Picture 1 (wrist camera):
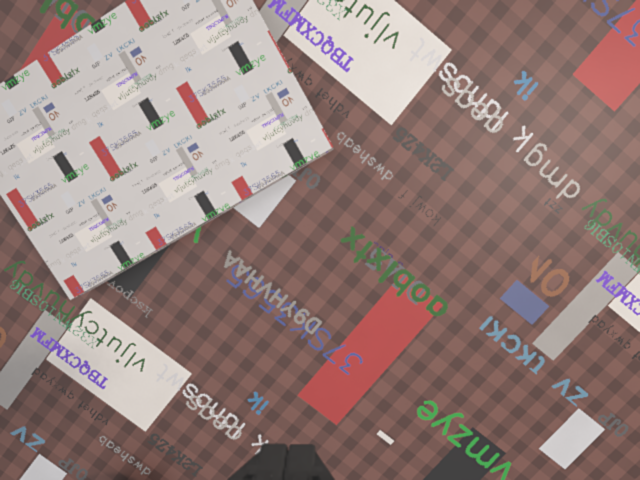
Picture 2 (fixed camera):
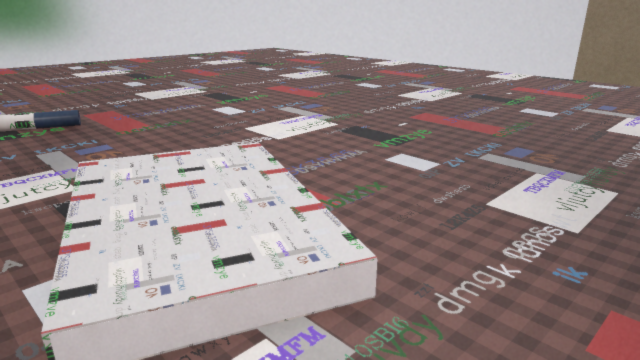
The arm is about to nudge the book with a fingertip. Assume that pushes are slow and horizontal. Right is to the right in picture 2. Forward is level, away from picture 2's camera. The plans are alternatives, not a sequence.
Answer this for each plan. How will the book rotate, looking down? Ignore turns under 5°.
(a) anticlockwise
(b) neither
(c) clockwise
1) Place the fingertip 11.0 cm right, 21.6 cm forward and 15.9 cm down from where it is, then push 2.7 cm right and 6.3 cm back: c
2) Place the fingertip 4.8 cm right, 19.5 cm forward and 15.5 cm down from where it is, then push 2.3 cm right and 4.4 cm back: b
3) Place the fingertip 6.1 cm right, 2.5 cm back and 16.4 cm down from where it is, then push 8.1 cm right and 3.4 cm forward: a
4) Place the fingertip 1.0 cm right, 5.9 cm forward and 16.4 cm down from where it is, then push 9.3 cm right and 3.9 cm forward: c
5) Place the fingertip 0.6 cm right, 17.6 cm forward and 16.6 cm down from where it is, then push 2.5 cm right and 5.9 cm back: a
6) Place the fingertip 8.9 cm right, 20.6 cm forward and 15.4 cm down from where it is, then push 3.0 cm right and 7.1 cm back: c
